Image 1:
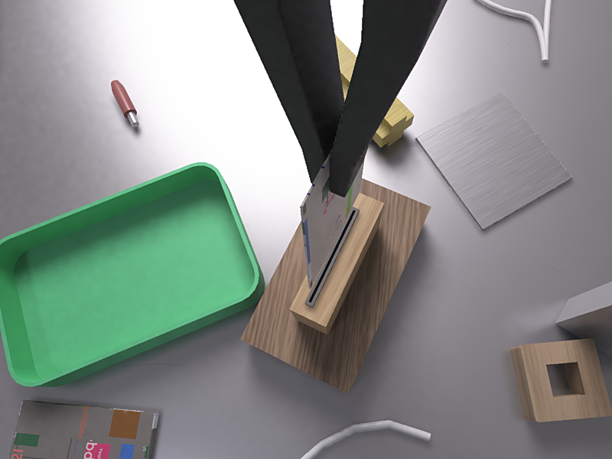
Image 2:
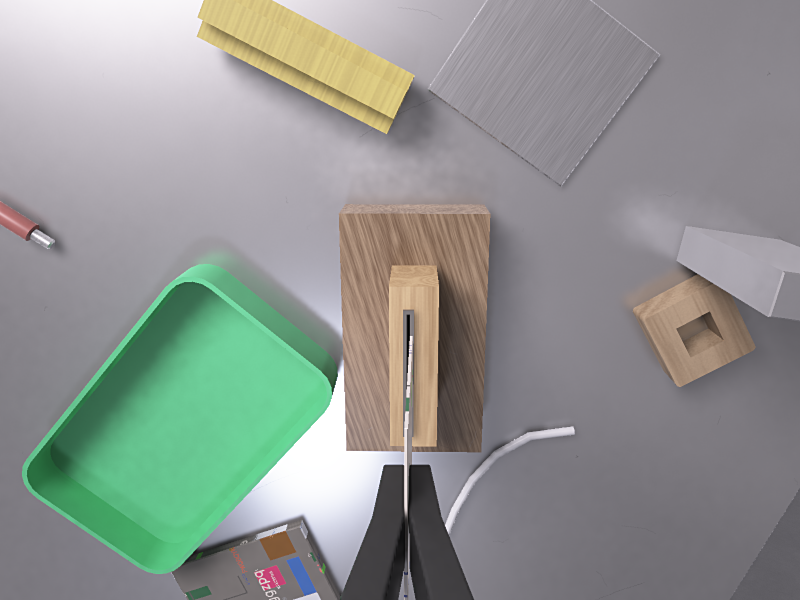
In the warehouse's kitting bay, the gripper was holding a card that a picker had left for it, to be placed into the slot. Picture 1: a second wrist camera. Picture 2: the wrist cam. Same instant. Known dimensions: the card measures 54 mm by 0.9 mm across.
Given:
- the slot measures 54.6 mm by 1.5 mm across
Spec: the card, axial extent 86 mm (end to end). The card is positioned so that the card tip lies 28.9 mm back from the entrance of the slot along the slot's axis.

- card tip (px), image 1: x=335, y=238
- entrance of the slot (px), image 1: x=332, y=255
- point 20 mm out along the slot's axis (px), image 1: x=332, y=244
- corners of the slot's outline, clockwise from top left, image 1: x=352, y=211, x=355, y=212, x=311, y=301, x=309, y=300
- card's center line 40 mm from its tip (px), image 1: x=337, y=200
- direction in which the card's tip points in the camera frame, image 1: [0.02, 0.38, 0.92]
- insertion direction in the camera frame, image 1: [0.06, 0.31, 0.95]
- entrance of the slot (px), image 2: x=408, y=375
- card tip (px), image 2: x=411, y=404
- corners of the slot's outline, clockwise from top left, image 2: x=406, y=316, x=410, y=316, x=410, y=431, x=406, y=431
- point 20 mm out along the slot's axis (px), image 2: x=407, y=396
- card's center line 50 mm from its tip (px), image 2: x=408, y=464
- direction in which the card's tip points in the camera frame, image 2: [0.02, -0.21, 0.98]
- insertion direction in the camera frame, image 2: [0.01, -0.30, 0.96]
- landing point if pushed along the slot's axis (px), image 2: x=411, y=373
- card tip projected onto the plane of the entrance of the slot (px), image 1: x=335, y=254
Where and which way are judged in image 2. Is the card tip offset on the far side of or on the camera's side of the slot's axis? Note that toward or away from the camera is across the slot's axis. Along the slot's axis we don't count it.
camera's side
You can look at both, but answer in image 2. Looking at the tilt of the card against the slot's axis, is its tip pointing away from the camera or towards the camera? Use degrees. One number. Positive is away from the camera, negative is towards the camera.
5
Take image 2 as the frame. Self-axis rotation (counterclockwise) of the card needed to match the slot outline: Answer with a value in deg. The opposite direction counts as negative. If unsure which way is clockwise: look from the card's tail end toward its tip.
0
